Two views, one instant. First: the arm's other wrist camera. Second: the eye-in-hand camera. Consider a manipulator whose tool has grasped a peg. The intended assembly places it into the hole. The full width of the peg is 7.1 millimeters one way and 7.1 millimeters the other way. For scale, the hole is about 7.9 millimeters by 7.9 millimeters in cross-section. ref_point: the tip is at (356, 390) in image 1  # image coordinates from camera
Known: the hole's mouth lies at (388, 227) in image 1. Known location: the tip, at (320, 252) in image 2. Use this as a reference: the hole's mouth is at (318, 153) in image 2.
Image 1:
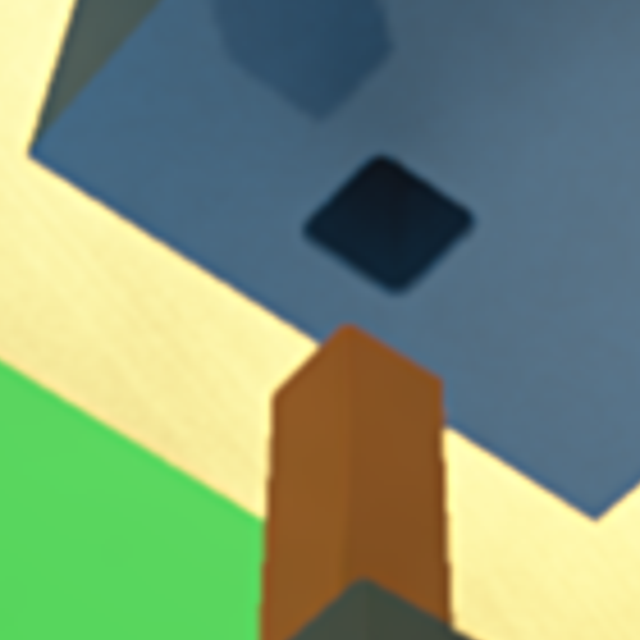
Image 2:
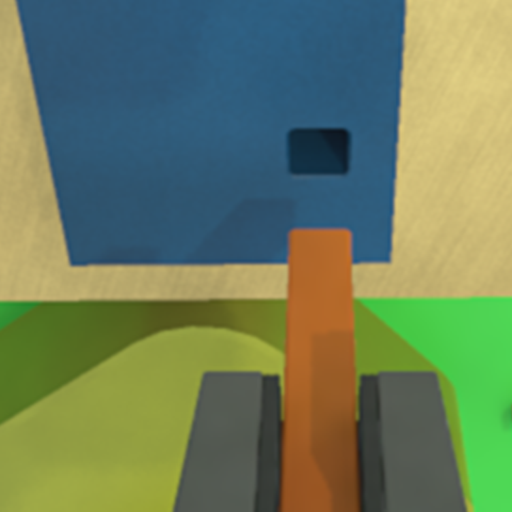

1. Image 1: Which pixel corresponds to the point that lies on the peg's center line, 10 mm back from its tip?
(356, 521)
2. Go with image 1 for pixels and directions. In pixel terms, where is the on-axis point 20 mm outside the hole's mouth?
(376, 446)
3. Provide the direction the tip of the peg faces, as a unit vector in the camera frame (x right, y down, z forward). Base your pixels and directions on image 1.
[0.00, -0.55, 0.83]
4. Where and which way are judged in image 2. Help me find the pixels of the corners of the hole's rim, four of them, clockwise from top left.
(288, 129), (349, 129), (348, 176), (289, 177)
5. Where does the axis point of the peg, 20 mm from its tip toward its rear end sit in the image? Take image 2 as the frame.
(320, 385)
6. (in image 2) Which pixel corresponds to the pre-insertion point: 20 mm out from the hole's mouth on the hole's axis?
(320, 263)
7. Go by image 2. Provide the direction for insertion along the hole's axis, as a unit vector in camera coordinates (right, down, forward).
[-0.01, -0.59, 0.81]
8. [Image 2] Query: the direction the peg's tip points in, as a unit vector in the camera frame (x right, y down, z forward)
[0.00, -0.55, 0.83]
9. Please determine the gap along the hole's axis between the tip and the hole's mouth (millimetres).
16.6
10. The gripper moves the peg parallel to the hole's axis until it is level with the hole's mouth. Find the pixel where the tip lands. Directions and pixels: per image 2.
(318, 163)
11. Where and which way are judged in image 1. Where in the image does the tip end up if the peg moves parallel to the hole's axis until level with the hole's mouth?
(369, 213)
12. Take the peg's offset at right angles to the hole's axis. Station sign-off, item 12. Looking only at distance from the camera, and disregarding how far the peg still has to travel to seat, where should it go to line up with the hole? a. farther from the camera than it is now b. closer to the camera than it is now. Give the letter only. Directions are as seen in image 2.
b
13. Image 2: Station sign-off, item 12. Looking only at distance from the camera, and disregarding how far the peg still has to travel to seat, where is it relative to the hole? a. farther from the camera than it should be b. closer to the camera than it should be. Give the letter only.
a
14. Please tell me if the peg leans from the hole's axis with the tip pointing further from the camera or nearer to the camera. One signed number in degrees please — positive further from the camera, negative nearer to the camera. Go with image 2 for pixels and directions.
3
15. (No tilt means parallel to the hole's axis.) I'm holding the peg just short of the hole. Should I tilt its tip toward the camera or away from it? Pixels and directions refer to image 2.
Toward the camera.
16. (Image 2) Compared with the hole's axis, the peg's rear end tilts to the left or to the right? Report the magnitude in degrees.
1 degree left
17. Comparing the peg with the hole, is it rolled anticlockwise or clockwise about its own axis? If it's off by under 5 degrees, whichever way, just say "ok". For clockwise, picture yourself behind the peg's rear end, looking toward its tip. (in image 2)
ok
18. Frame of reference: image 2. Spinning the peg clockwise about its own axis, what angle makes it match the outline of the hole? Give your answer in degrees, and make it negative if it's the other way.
0
